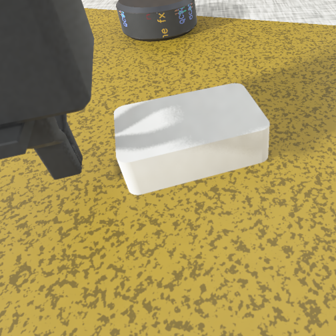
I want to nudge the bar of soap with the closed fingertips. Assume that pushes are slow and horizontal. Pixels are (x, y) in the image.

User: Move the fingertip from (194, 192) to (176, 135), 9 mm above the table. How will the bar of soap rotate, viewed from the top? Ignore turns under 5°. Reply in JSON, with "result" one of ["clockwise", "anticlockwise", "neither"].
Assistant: {"result": "clockwise"}
